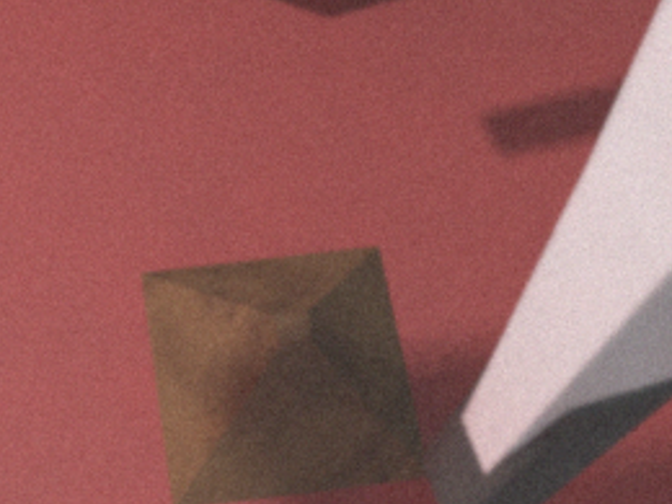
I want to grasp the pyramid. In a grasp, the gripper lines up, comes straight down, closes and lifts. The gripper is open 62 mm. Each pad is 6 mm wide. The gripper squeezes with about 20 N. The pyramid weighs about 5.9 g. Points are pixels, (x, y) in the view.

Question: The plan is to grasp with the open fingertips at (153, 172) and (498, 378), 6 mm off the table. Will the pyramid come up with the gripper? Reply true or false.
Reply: false
